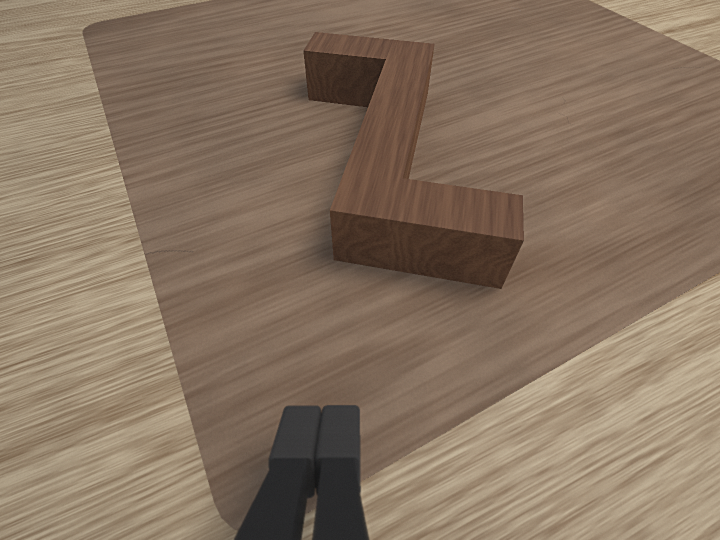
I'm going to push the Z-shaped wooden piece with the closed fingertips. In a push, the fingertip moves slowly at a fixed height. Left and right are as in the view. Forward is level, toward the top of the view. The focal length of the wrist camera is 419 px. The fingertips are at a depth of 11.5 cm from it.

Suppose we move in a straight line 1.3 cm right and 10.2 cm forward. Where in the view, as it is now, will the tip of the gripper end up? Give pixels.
(365, 178)

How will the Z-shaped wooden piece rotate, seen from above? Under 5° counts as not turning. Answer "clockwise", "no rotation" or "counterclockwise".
no rotation
